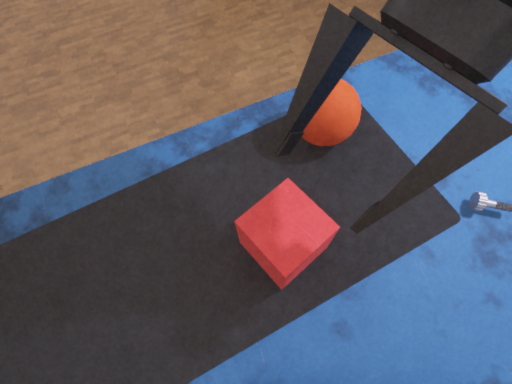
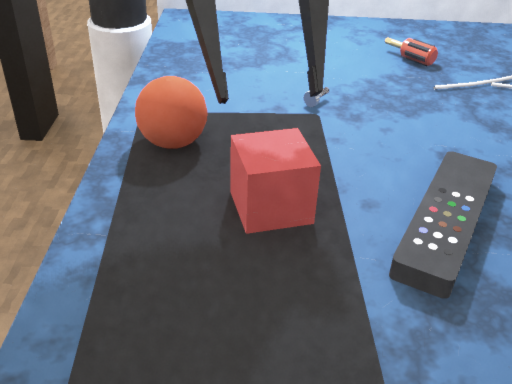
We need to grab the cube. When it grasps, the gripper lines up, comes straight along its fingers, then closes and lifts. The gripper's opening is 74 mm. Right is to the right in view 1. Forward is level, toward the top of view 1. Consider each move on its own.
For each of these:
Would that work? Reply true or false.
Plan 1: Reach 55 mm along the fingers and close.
true
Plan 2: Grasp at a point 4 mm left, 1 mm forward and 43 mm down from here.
true
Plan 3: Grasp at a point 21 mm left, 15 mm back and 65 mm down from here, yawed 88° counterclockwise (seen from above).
true
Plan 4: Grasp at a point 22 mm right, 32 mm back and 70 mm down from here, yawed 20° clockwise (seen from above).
false
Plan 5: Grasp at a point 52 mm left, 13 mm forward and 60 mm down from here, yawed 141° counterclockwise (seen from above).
false
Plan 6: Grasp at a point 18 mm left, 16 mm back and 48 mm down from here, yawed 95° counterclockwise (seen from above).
true
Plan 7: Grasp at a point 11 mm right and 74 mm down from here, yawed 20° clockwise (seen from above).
false
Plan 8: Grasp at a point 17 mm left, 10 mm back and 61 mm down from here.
true
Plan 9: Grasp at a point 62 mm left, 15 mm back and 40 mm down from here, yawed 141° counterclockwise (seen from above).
false
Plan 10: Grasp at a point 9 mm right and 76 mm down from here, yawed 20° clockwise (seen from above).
false
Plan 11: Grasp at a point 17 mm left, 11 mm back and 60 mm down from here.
true
